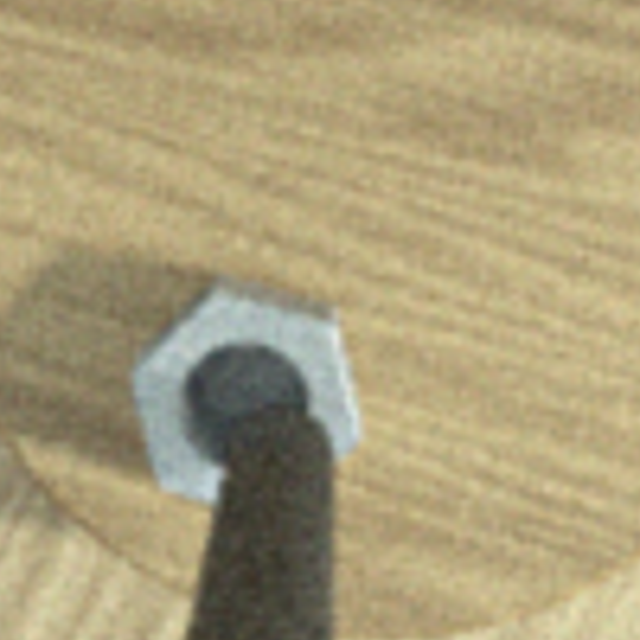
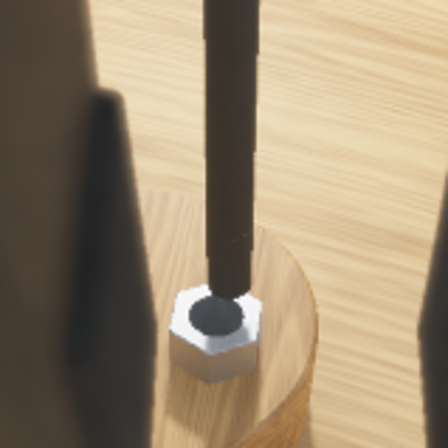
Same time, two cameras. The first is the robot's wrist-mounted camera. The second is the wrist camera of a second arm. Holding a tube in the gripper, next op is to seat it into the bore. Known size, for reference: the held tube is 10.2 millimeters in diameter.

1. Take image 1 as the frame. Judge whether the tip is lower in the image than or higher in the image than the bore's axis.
Lower

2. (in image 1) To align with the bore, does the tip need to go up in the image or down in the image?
Up

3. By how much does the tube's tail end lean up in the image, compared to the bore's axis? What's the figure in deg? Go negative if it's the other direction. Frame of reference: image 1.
1

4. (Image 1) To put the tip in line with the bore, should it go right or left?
Left

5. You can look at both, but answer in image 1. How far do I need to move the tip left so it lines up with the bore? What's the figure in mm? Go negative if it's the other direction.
3.6
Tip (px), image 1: (280, 457)
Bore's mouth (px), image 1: (244, 407)
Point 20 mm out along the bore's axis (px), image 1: (233, 453)
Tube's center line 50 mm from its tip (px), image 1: (265, 589)
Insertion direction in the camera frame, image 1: [-0.01, -0.18, 0.98]
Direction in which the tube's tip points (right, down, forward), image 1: [-0.02, -0.16, 0.99]
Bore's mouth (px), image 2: (216, 315)
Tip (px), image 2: (229, 283)
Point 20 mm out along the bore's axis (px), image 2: (218, 254)
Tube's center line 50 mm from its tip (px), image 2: (230, 109)
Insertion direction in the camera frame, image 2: [-0.04, 0.55, 0.84]
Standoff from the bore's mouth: 6.5 mm
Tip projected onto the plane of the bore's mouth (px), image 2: (228, 302)
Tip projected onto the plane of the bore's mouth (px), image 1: (282, 443)

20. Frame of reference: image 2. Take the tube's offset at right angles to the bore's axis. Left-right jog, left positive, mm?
2.7 mm

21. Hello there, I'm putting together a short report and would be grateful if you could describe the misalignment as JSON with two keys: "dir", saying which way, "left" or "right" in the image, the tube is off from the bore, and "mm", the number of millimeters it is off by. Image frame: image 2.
{"dir": "right", "mm": 2.7}
